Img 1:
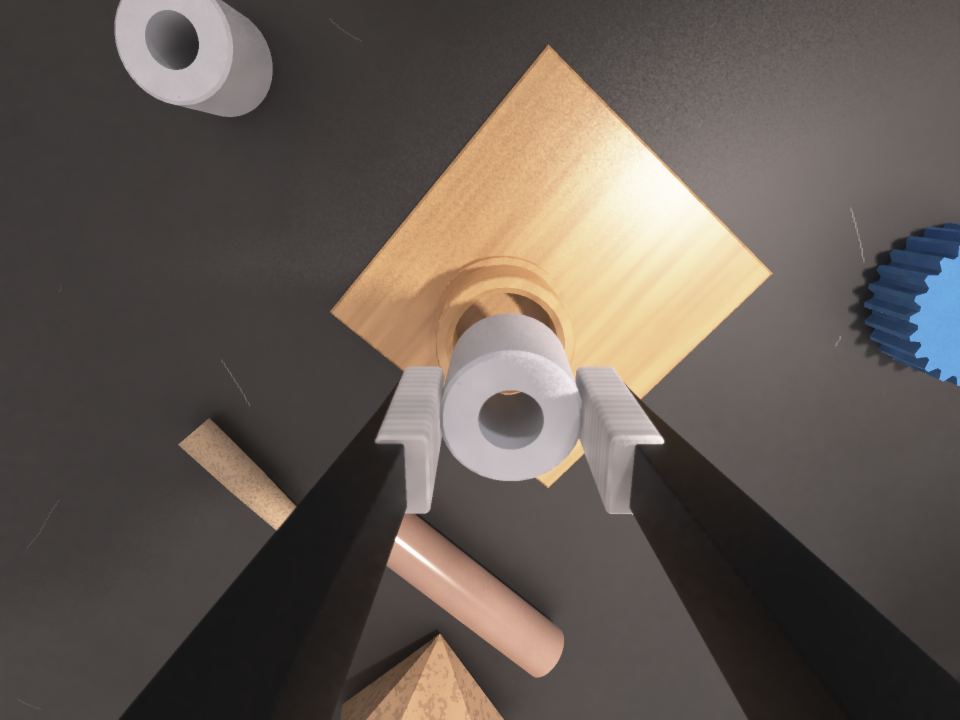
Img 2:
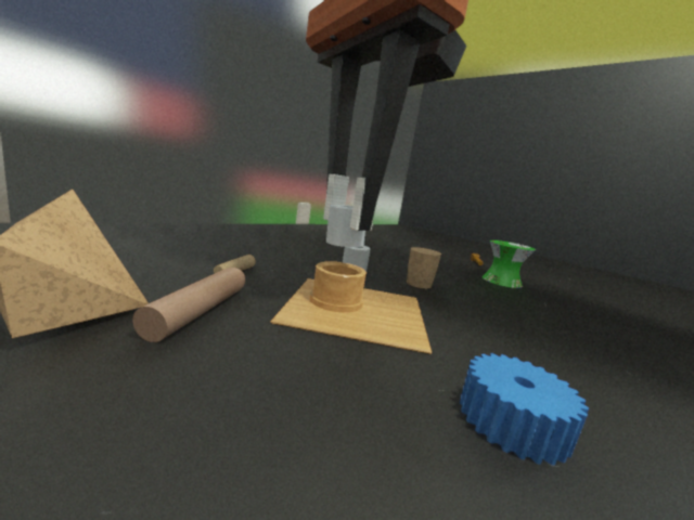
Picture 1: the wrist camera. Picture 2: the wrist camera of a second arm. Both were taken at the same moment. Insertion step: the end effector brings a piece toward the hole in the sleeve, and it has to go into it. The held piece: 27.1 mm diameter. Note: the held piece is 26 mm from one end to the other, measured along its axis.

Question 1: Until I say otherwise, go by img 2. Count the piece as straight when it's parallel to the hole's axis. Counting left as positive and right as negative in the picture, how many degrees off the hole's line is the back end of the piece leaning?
2.5°

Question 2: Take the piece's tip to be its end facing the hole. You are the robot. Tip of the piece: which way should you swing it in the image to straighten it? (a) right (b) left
b
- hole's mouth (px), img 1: [505, 346]
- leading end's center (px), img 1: [508, 370]
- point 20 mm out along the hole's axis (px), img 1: [508, 371]
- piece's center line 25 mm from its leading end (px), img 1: [510, 417]
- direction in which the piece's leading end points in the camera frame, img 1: [0.03, -0.33, 0.94]
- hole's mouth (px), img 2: [341, 268]
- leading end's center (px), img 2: [345, 243]
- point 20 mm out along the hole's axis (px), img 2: [345, 242]
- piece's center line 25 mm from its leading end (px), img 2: [348, 208]
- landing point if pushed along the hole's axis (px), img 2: [341, 268]
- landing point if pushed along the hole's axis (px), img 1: [505, 346]
